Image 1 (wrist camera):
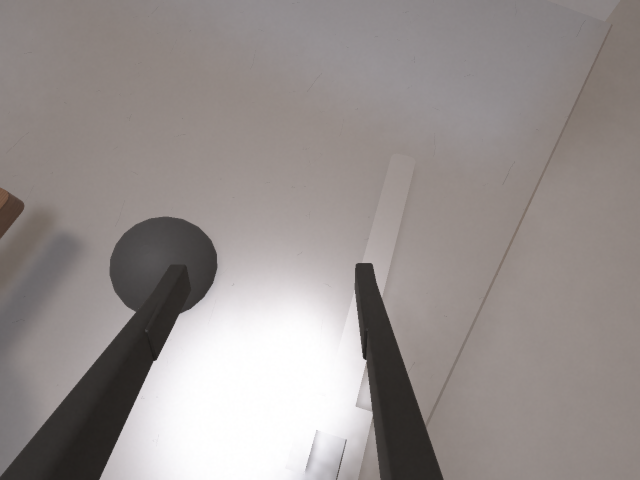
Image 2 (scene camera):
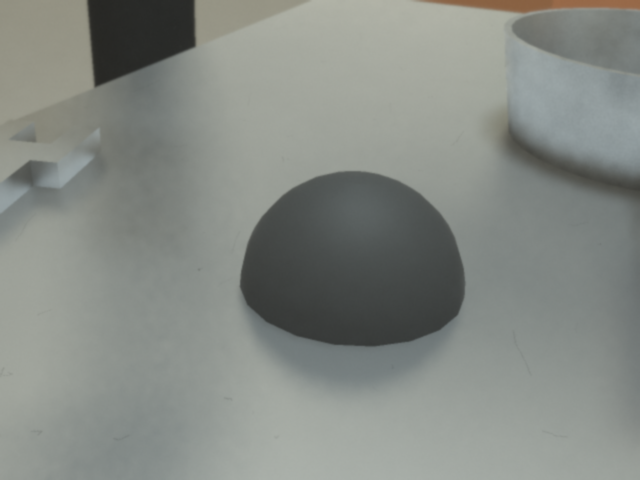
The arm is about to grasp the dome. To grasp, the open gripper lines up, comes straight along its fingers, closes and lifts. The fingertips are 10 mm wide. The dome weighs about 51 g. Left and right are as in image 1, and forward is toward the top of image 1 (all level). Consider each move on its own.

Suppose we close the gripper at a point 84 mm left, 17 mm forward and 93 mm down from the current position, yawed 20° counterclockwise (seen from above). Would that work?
No

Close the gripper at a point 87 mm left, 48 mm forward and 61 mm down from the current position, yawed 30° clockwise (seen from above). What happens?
The fingers miss it, and close on air.
